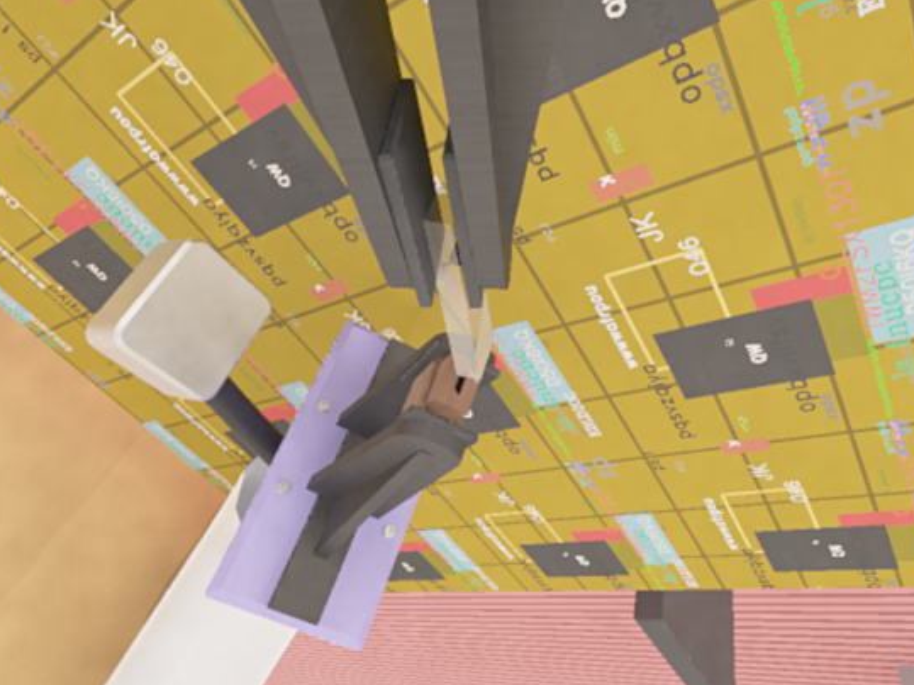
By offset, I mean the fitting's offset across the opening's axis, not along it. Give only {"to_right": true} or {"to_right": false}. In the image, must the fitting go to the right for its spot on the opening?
{"to_right": false}
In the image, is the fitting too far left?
No
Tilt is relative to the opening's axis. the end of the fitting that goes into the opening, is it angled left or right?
right
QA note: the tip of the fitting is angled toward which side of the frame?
Right
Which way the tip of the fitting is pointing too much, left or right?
It points too much to the right.
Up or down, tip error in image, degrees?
Down 12°
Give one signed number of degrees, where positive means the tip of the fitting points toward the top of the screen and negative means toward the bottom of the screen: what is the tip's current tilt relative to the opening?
-12
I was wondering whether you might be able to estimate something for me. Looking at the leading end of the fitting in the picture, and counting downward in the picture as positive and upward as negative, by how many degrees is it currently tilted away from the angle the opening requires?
+12°
